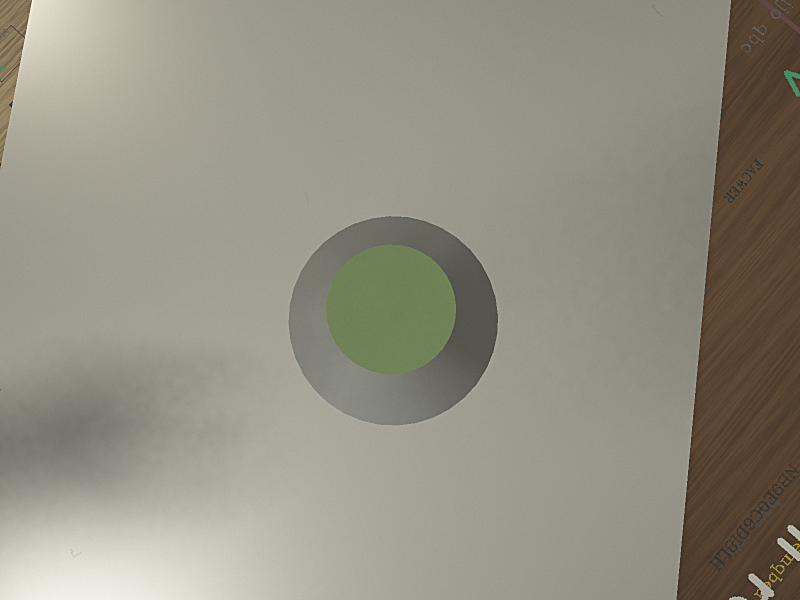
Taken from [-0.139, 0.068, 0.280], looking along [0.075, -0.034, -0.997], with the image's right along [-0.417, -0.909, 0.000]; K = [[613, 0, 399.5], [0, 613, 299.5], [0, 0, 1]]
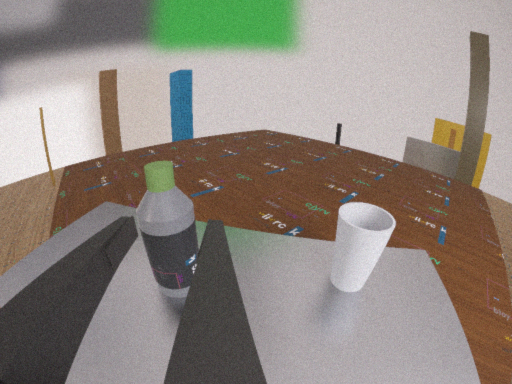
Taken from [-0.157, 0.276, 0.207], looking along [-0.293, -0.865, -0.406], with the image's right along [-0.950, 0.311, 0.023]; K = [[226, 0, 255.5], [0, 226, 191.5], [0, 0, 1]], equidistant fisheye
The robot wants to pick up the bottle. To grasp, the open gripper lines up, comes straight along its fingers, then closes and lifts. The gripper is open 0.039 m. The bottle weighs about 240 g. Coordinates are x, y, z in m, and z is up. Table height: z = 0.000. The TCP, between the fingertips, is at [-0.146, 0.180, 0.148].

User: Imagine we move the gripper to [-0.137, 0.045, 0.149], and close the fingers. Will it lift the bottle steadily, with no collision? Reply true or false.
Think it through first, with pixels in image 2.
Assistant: Open fingertips: [149, 158] and [184, 157]
Their height above the table: 0.149 m
Way in: clear.
The fingers overlap it by 0.036 m from their tips.
Width at the pads: 0.027 m
Once gripped, the pads press on it head-on.
Weight: about 240 g
Center of mass: [170, 241]
The pads can hold that.
Answer: true
